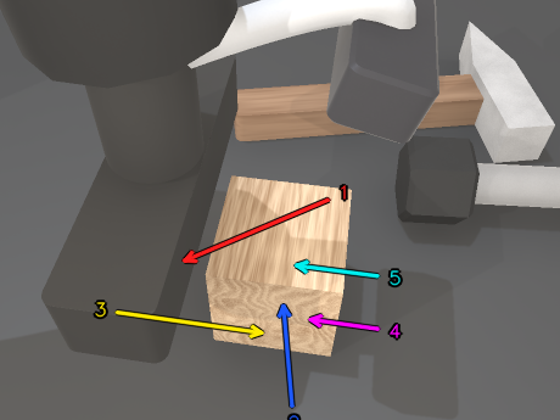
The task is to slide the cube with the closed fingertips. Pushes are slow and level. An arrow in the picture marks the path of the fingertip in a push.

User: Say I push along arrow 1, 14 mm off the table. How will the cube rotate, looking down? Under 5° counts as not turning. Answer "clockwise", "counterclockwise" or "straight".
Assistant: counterclockwise
